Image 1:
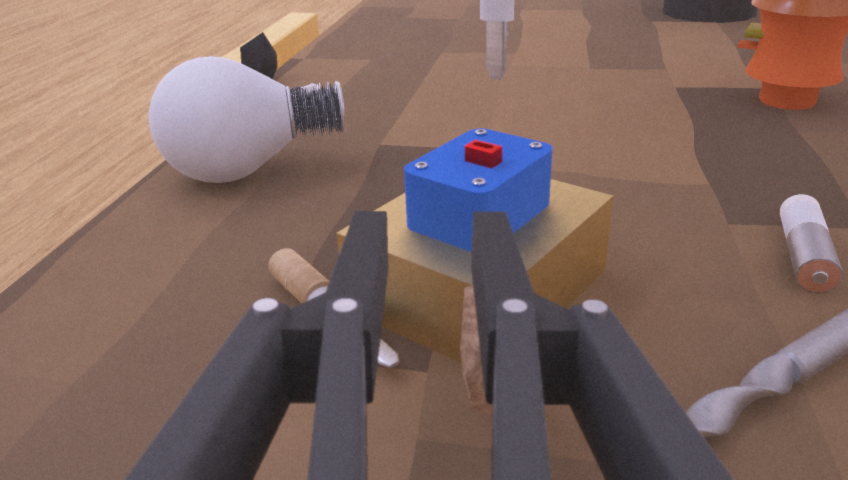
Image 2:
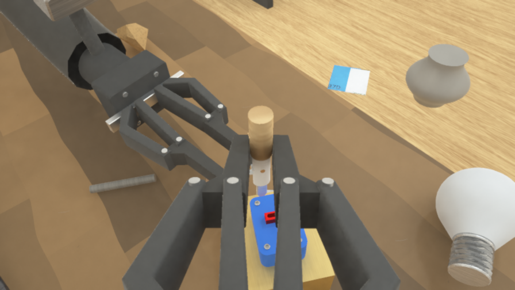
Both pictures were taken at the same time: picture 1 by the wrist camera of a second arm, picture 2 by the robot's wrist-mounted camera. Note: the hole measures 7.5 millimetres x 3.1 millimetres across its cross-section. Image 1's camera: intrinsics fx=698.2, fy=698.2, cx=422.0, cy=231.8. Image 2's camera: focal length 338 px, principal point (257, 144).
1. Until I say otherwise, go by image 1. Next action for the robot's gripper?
Swing the held fitting's tail end 2 degrees towards the camera, pivoting on its bottom. Shift the held fitting 3.6 mm left and 5.6 mm away from the camera. Then slide it straight in.
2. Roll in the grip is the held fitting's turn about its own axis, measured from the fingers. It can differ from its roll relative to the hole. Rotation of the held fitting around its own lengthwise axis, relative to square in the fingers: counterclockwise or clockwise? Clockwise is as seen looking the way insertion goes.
Counterclockwise
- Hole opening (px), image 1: (483, 145)
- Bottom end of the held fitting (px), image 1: (496, 78)
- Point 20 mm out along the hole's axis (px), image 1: (483, 83)
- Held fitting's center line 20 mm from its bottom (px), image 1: (496, 8)
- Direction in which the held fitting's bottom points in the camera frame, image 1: [0.04, 0.89, 0.46]
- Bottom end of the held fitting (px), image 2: (261, 195)
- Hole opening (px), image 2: (272, 215)
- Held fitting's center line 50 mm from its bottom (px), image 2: (261, 146)
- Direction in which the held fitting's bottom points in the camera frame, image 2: [0.02, 0.63, 0.78]
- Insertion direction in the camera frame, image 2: [0.05, 0.65, 0.76]
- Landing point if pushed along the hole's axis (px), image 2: (263, 213)
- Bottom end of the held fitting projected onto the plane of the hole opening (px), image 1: (495, 152)
